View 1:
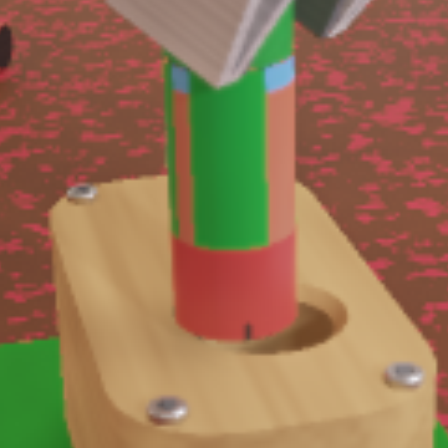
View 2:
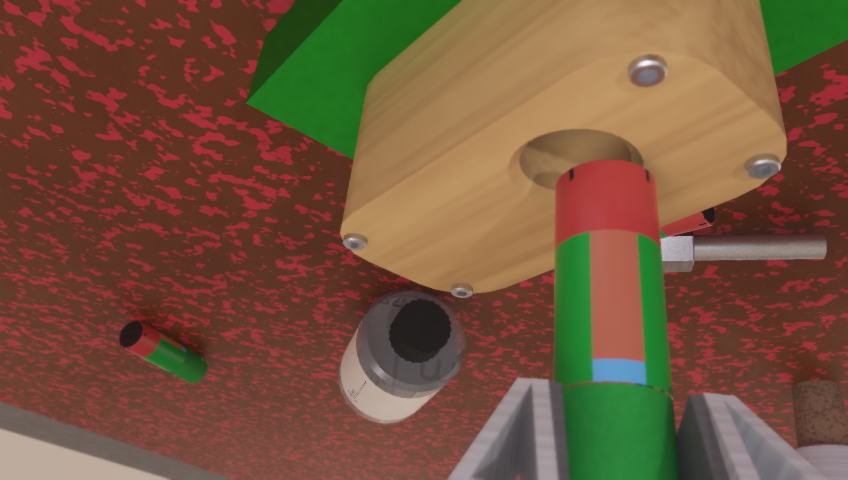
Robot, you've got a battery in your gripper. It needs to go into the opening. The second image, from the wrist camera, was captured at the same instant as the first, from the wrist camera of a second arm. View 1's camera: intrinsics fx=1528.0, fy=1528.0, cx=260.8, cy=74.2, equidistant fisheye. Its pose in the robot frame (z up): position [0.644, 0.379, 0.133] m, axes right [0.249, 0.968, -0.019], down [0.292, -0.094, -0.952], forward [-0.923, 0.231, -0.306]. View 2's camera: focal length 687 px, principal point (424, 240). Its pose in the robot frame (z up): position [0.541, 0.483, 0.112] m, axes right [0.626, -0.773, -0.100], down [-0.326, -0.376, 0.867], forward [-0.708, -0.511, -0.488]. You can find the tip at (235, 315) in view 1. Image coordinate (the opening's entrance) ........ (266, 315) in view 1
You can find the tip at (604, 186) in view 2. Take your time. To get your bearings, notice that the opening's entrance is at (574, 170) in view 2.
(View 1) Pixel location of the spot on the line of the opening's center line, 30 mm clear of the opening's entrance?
(261, 74)

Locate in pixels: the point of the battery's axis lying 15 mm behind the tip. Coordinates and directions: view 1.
(232, 196)

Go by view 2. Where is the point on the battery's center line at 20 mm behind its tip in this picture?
(609, 312)

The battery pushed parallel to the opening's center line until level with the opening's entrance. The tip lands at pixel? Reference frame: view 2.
(604, 177)

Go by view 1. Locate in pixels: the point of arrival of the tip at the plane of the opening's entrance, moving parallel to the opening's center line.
(235, 327)

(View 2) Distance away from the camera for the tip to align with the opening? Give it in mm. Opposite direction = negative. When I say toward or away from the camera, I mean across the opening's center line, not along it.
-2

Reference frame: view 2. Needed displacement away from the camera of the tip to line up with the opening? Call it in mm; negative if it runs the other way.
-2

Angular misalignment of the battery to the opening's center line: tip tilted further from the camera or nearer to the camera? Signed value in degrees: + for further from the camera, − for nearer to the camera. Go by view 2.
0.0

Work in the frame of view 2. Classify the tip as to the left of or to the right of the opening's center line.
Right
